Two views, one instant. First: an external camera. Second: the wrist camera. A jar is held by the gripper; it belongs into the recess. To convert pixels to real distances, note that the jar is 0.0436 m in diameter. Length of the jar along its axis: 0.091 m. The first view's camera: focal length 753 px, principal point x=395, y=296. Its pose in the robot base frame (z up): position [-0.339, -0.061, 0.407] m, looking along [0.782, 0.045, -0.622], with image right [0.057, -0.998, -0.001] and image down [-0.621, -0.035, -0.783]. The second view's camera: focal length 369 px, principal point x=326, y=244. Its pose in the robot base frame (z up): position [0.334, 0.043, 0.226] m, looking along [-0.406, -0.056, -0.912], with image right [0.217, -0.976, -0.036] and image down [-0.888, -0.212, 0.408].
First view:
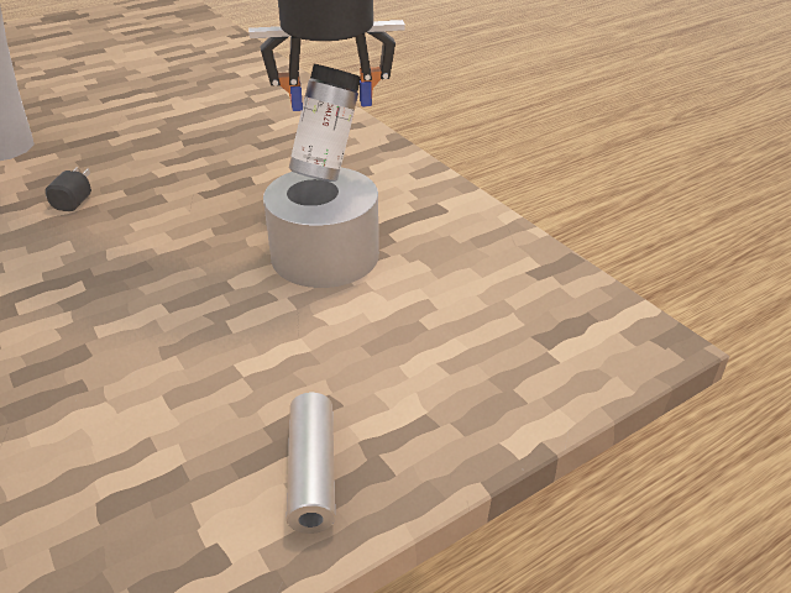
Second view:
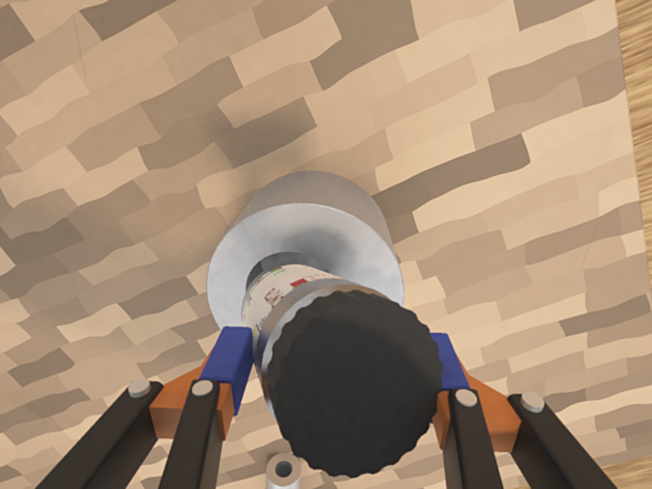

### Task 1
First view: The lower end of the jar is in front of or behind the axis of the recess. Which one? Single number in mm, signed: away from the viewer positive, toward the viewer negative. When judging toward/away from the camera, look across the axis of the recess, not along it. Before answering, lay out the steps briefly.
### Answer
The first view: leading end at x=312, y=175, recess at x=312, y=192
The second view: leading end at x=288, y=309, recess at x=290, y=292
Let g be the gap along the axis, d the offset away from the first view's camera, and s the offset to the right in the first view
s ≈ 1.2 mm
In the first view it looks 14.2 mm out along the axis: 0.86 g + 0.51 d = 14.2
In the second view it looks 7.7 mm out along the axis: 0.54 g - 0.83 d - 0.17 s = 7.7
Solving: g = 16.0 mm, d = 0.9 mm
Answer: +0.9

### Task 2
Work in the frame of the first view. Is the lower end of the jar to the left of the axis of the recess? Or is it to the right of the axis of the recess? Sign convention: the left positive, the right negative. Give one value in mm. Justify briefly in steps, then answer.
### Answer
Leading end at x=312, y=175, recess at x=312, y=192
Gap along the axis ≈ 16.0 mm
Pushed straight in, it lands at x=314, y=191
Its miss has a component of 1.3 px to the right
Scale that way ≈ 1.14 px/mm
Offset = 1.3 / 1.14 = 1.1 mm
Answer: -1.1

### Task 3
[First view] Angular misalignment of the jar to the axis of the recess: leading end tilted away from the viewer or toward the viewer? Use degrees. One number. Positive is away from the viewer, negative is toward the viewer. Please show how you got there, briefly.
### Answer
If it were straight, the jar would be seen about 61° from end-on
It's seen about 84° from end-on
Its tail end leans 84 - 61 = 23° away from the viewer, so its leading end points toward the viewer
Answer: -23

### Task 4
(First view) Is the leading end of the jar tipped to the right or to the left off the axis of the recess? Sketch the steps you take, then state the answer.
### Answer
Leading end at x=312, y=175
50 mm back along its center line: x=326, y=118
If it were straight, that would be at x=308, y=122
The difference has a component of 18.1 px to the right
At about 1.19 px/mm, that's 18.1 / 1.19 = 15.2 mm
Its tail end leans asin(15.2 / 50) = 18° that way, so its leading end points to the left
Answer: Left
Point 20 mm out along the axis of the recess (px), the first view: x=311, y=172
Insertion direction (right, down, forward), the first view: [0.00, 0.78, 0.62]
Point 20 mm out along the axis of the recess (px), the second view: x=285, y=315
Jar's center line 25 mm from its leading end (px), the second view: x=300, y=321
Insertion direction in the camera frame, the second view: [0.04, -0.41, 0.91]
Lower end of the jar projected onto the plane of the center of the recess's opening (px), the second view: x=293, y=291
